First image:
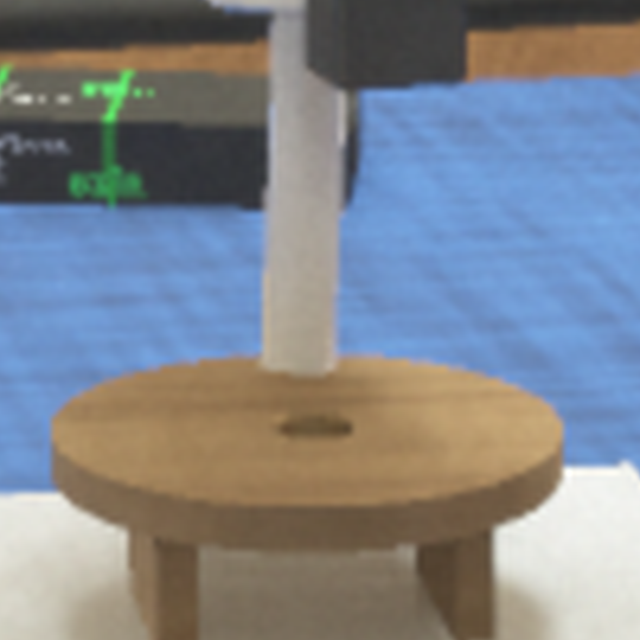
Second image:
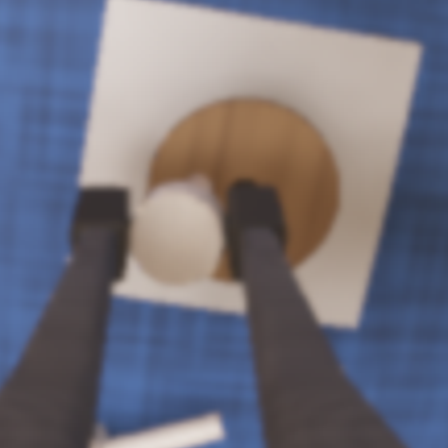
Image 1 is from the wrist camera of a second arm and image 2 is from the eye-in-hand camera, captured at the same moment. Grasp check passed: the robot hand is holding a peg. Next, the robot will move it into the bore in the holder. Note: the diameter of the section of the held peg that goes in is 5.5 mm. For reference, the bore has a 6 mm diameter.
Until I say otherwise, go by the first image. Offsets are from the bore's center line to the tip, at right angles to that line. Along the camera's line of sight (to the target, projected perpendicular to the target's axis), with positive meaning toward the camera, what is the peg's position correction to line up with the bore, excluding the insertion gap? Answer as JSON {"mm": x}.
{"mm": 8.9}
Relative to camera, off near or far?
Far
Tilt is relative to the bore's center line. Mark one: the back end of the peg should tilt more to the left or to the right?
left
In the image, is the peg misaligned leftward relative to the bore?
Yes
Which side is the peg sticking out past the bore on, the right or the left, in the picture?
left
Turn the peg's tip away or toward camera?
away
